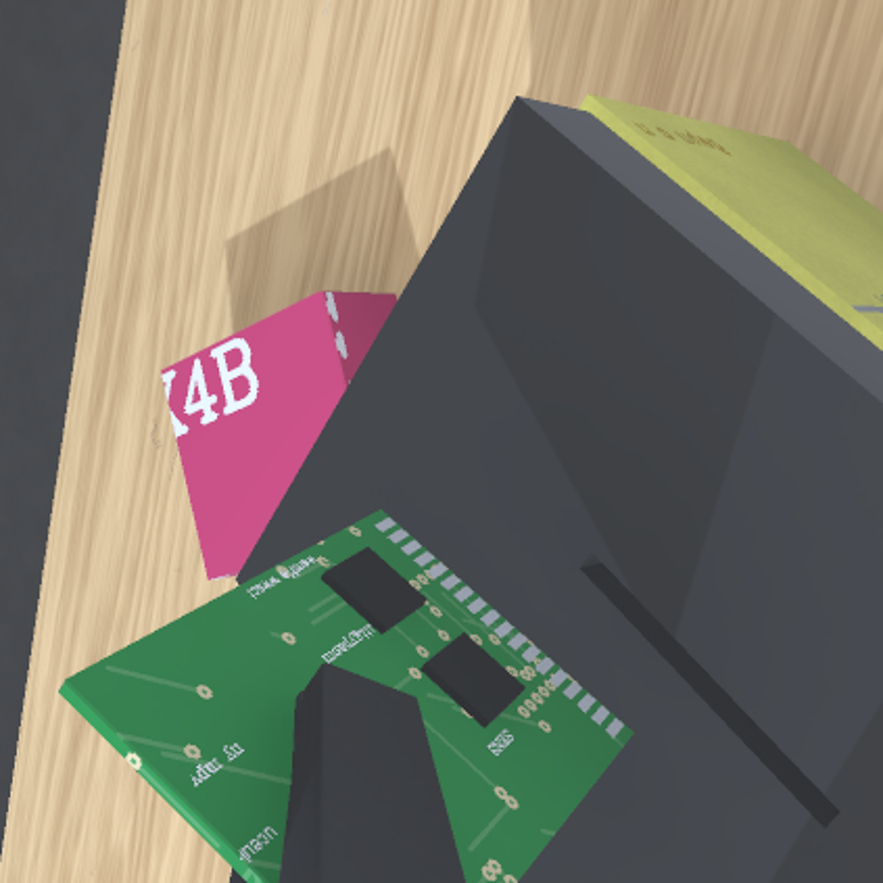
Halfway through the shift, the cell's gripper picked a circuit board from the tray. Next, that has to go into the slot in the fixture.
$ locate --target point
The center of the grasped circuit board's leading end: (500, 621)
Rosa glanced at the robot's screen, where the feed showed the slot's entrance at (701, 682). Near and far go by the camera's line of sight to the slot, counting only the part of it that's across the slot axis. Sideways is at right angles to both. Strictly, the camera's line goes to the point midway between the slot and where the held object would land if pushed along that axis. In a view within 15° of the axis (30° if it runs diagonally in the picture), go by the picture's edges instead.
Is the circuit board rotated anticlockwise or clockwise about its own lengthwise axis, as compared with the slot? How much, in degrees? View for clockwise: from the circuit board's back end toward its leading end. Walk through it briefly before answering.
Across its leading end, its midline runs from (378, 513) to (630, 736)
Matched to the slot, that would run from (376, 516) to (632, 733)
So it's rolled about 1° clockwise
So: Clockwise, 1 degree

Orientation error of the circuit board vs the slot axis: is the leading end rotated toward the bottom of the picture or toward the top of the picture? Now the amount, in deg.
Up, 13 degrees

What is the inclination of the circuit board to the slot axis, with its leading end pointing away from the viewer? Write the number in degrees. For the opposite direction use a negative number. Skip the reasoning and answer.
+9

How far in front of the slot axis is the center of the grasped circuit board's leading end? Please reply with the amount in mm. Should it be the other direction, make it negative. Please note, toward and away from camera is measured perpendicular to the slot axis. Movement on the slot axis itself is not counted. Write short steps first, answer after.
Leading end at (500, 621), slot at (701, 682)
Gap along the axis ≈ 11.5 mm
Pushed straight in, it lands at (558, 607)
Its miss has a component of 111.5 px away from the viewer
Scale that way ≈ 7.28 px/mm
Offset = 111.5 / 7.28 = 15.3 mm
So: -15.3

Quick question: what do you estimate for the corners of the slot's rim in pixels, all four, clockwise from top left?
(591, 551), (840, 812), (824, 828), (579, 568)

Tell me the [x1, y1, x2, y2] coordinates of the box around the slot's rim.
[579, 551, 840, 828]

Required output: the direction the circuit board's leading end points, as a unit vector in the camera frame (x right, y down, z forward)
[0.46, -0.20, 0.86]

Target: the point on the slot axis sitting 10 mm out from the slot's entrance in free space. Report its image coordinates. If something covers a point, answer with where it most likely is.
(654, 699)

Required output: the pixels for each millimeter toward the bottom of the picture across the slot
9.3

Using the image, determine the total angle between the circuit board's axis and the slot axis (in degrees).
16 degrees
